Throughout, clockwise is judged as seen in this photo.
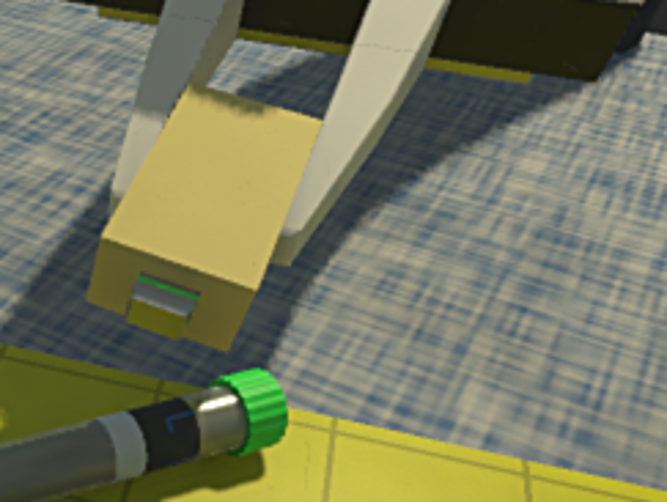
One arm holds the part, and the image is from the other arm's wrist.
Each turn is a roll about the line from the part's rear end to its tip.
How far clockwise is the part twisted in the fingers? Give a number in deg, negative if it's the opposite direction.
7

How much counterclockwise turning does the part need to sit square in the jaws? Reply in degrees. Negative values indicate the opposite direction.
7
